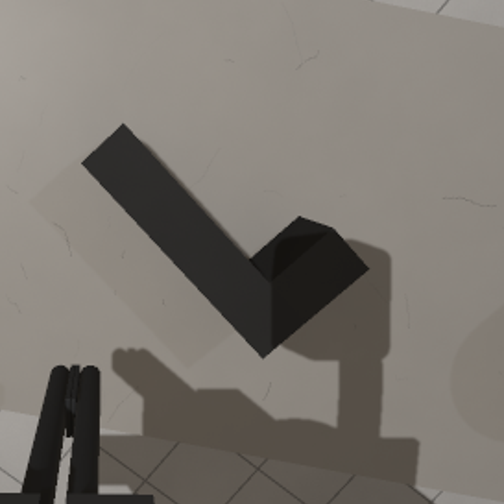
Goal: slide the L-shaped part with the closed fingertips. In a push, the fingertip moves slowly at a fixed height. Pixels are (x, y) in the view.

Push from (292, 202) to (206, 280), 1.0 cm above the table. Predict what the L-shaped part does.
It slides, and turns clockwise by about 25° (seen from above).
